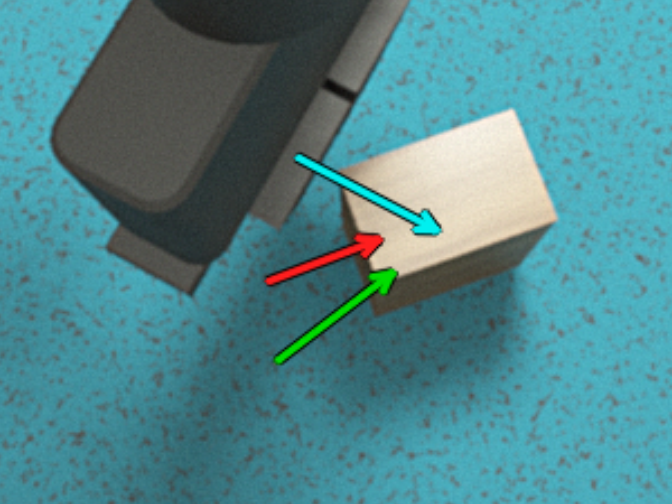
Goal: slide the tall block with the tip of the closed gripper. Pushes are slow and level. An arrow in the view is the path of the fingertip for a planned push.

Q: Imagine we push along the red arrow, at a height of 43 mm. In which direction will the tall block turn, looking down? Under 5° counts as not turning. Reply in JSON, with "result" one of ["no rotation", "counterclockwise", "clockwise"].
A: {"result": "no rotation"}
